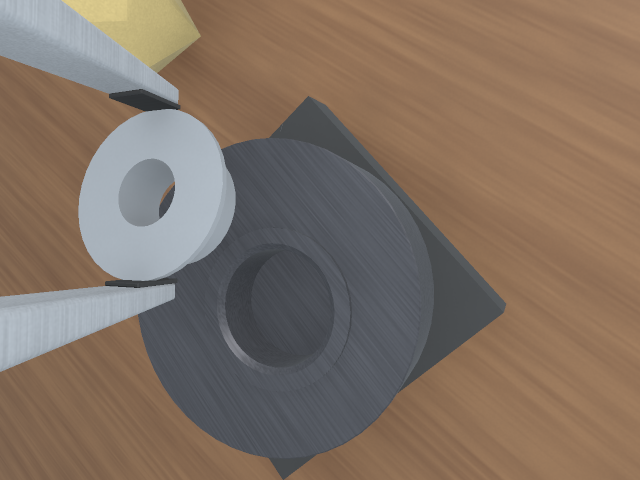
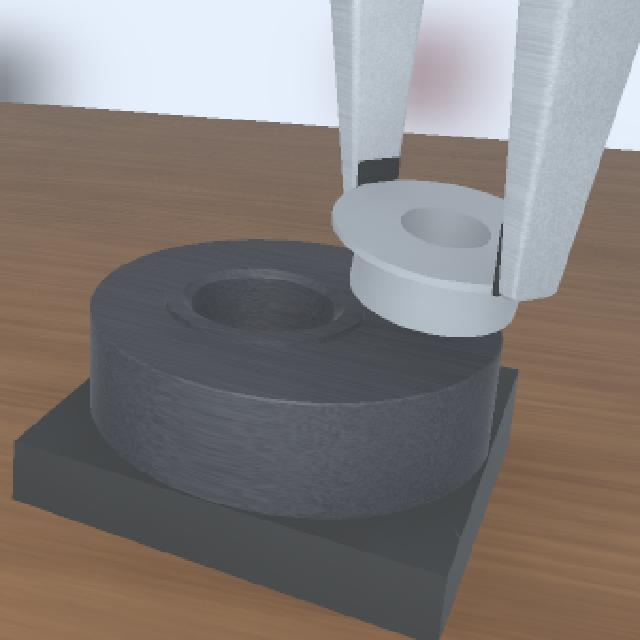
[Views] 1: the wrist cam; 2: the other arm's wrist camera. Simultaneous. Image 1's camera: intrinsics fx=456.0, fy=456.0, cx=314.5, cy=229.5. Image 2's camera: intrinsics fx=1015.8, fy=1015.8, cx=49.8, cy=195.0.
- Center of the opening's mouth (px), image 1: [272, 308]
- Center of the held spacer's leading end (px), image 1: [184, 206]
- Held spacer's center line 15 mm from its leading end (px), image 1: [153, 194]
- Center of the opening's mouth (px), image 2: [262, 297]
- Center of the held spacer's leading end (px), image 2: [430, 292]
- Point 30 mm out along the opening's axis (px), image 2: [268, 191]
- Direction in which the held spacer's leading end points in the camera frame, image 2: [-0.03, 0.89, 0.45]
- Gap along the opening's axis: 11.0 mm
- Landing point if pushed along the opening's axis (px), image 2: [426, 333]
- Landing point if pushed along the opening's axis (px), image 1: [204, 209]

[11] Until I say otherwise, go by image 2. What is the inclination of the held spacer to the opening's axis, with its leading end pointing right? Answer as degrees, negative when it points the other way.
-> -5

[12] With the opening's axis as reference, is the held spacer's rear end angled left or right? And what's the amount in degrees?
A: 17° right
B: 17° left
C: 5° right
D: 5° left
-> C

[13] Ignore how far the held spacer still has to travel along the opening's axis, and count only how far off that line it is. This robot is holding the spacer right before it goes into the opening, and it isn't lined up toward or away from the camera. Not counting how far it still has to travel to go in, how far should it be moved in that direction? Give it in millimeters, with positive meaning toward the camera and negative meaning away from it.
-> -12.0 mm

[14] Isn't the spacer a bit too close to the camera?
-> Yes

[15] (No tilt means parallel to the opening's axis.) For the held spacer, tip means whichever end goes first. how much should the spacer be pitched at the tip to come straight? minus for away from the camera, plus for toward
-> +8°

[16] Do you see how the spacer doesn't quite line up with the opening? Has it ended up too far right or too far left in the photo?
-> It's ended up too far right.

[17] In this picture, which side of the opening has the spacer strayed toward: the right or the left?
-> It has strayed toward the right.

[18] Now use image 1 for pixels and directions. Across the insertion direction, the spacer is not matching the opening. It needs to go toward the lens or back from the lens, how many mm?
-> Toward the lens, 24.6 mm.
